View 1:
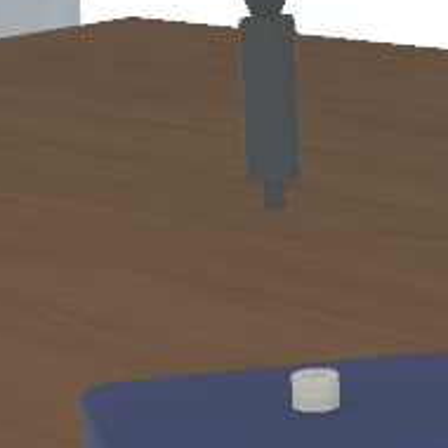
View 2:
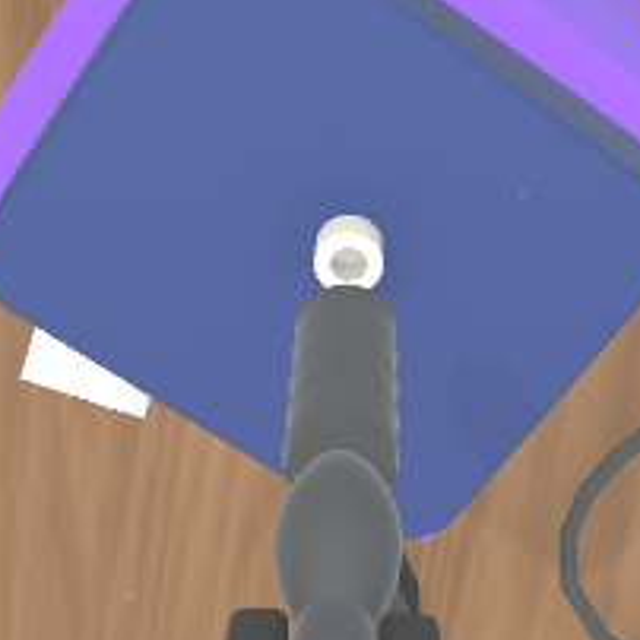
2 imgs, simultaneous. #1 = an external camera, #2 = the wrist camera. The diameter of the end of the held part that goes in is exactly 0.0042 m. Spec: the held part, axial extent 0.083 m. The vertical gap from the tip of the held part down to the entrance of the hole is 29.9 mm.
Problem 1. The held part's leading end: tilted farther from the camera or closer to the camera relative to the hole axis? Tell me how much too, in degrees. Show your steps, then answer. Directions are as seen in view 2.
If it were straight, the held part would be seen about 26° from end-on
It's seen about 25° from end-on
Its back end leans 26 - 25 = 1° closer to the camera, so its leading end points farther from the camera
=> farther, 1°
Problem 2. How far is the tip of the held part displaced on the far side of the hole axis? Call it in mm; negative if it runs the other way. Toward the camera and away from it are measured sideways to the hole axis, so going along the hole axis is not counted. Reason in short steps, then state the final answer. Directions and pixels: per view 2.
View 2: leading end at (346, 306), hole at (348, 264)
View 1: leading end at (274, 207), hole at (315, 374)
Let g be the gap along the axis, d the offset away from view 2's camera, and s the offset to the right in view 2
s ≈ 0.0 mm
In view 2 it looks 4.4 mm out along the axis: 0.41 g + 0.91 d = 4.4
In view 1 it looks 30.4 mm out along the axis: 0.96 g - 0.19 d + 0.2 s = 30.4
Solving: g = 30.0 mm, d = -8.7 mm
=> -8.7
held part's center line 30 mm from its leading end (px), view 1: (267, 40)
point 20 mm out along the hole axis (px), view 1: (311, 267)
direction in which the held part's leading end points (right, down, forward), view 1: [0.08, 0.96, 0.28]
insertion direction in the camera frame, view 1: [0.08, 0.95, 0.29]
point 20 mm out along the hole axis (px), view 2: (346, 336)
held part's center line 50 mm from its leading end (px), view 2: (336, 576)
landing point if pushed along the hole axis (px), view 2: (350, 200)
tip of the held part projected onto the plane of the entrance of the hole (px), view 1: (280, 367)
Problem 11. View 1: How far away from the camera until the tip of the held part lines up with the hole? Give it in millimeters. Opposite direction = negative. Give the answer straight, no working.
-6.0
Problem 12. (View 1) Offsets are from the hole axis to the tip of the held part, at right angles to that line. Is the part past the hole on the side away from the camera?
Yes
